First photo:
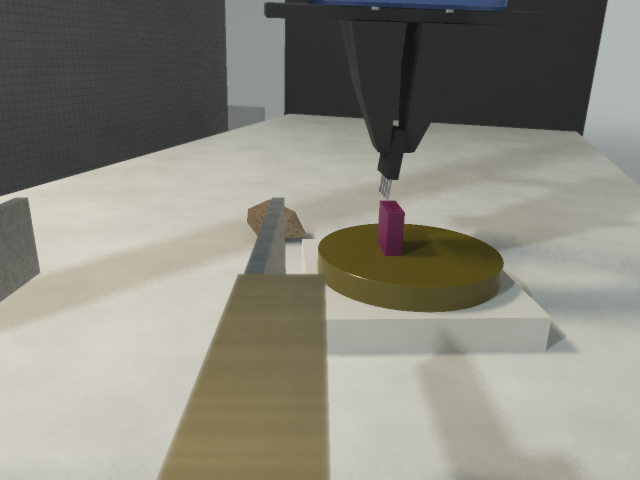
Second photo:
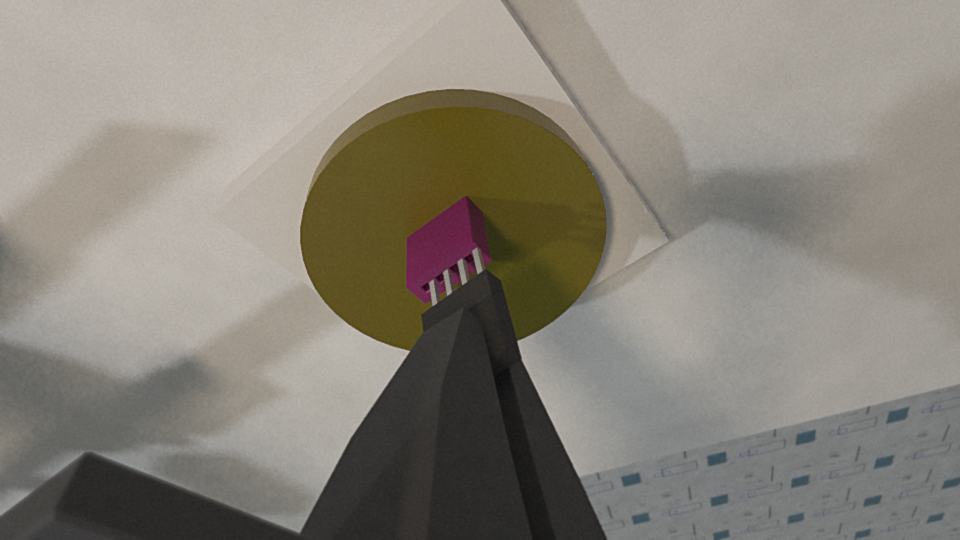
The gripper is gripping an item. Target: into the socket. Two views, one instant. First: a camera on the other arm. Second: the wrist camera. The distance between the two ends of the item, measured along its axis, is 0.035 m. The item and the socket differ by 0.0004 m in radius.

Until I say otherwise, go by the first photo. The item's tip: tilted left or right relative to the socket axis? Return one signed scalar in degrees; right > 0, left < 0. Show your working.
Tip at [383, 195]
30 mm back along its center line: [394, 138]
If it were straight, that would be at [387, 137]
The difference has a component of 7.1 px right
At about 1.98 px/mm, that's 7.1 / 1.98 = 3.6 mm
Its rear end leans asin(3.6 / 30) = 7° that way, so its tip points left
So: -7
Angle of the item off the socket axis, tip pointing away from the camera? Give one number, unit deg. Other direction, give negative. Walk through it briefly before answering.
If it were straight, the item would be seen about 76° from end-on
It's seen about 78° from end-on
Its rear end leans 78 - 76 = 2° farther from the camera, so its tip points closer to the camera
So: -2
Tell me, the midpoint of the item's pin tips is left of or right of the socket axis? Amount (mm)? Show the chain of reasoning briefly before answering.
Tip at [383, 195], socket at [391, 206]
Gap along the axis ≈ 4.7 mm
Pushed straight in, it lands at [382, 203]
Its miss has a component of 9.3 px left
Scale that way ≈ 1.92 px/mm
Offset = 9.3 / 1.92 = 4.8 mm
So: 4.8 mm left
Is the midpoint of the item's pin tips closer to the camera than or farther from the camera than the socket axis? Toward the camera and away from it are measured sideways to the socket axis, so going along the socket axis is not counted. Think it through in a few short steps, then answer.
The first photo: tip at [383, 195], socket at [391, 206]
The second photo: tip at [454, 266], socket at [448, 273]
Let g be the gap along the axis, d the offset away from the first photo's camera, and s the offset to the right in the first photo
s ≈ -4.9 mm
In the first photo it looks 5.6 mm out along the axis: 0.97 g + 0.26 d = 5.6
In the second photo it looks 1.8 mm across the axis (right is positive): 0.91 d + 0.41 s = 1.8
Solving: g = 4.7 mm, d = 4.2 mm
So: Farther
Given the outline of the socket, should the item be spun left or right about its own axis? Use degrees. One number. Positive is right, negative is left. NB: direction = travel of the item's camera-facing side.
-3
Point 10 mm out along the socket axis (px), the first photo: [393, 187]
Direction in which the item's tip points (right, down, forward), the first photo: [-0.15, 0.94, 0.31]
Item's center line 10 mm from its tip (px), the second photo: [459, 294]
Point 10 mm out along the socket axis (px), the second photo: [450, 298]
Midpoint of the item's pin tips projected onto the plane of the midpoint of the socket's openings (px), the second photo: [453, 255]
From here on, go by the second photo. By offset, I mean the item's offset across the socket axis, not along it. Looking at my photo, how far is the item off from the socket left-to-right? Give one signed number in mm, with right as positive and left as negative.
+1.8 mm
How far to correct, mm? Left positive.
1.8 mm
